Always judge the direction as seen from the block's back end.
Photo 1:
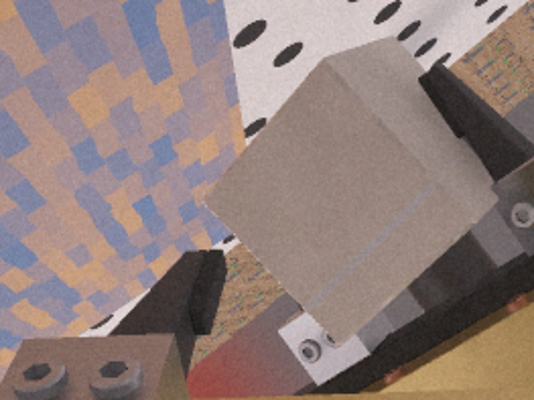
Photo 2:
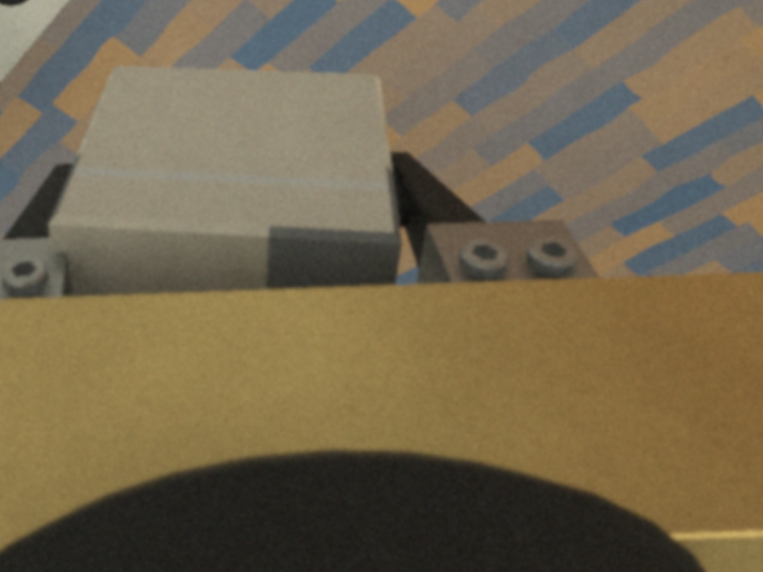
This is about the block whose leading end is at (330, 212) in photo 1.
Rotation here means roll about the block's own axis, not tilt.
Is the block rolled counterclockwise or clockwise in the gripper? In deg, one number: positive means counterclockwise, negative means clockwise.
-8.7

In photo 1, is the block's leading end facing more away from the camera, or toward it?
Toward

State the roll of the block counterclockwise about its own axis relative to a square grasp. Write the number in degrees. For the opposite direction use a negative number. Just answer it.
-8.7
